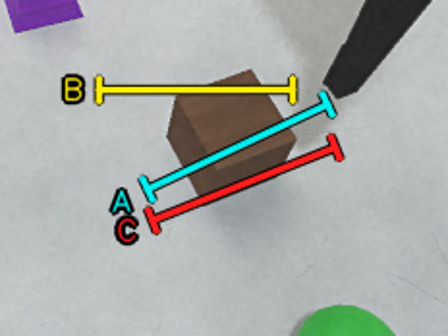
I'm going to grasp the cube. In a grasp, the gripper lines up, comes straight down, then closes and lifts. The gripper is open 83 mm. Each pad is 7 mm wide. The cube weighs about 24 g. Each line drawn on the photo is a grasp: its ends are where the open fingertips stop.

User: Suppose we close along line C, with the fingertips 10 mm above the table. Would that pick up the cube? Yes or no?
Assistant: Yes
